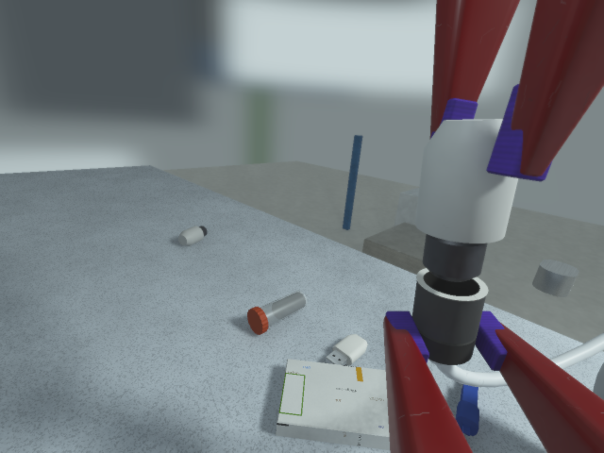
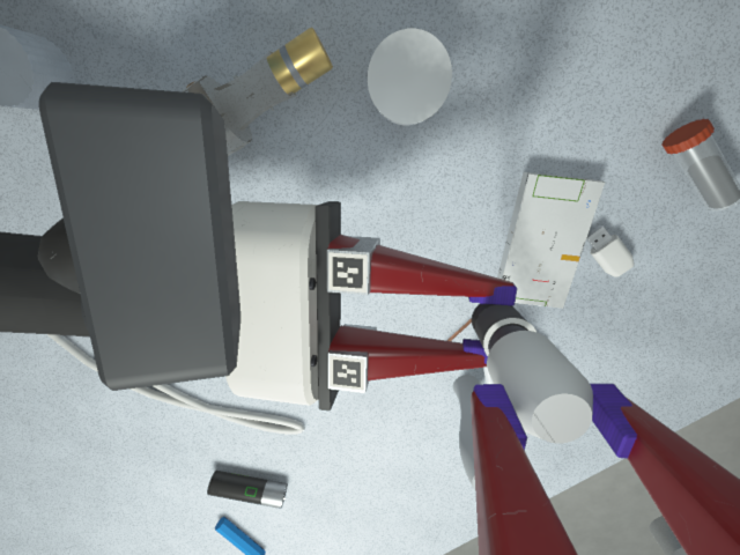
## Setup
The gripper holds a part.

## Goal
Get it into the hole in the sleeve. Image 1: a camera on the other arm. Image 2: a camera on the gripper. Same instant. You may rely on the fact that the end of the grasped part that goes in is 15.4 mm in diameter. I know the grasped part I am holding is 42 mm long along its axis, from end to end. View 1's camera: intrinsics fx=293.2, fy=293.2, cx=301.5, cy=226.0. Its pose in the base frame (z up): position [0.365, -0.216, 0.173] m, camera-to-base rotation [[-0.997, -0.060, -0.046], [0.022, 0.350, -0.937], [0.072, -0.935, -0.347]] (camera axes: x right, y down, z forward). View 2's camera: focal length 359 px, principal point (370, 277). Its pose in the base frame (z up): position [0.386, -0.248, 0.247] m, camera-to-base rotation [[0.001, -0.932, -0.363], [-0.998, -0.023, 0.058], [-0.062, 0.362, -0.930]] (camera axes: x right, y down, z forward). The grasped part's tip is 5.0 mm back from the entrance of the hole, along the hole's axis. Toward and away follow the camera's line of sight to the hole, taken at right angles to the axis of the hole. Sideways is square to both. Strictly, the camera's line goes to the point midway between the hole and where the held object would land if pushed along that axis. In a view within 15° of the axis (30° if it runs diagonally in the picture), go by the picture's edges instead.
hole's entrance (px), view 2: (510, 342)
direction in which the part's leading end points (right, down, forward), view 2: [0.06, -0.27, 0.96]
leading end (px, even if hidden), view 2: (508, 342)
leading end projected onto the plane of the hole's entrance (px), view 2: (504, 336)
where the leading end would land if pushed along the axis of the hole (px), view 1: (446, 287)
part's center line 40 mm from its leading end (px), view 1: (474, 128)
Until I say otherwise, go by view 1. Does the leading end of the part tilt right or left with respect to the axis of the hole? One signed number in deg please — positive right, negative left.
0
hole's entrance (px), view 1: (450, 282)
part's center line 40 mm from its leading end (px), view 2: (558, 414)
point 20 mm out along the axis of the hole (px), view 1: (461, 220)
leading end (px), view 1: (449, 272)
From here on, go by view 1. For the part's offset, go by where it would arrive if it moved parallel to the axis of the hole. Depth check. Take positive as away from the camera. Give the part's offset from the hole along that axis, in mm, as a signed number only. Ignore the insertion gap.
-4
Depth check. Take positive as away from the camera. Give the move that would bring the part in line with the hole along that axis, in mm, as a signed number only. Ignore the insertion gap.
+4
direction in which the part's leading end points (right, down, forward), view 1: [0.02, 0.94, 0.35]
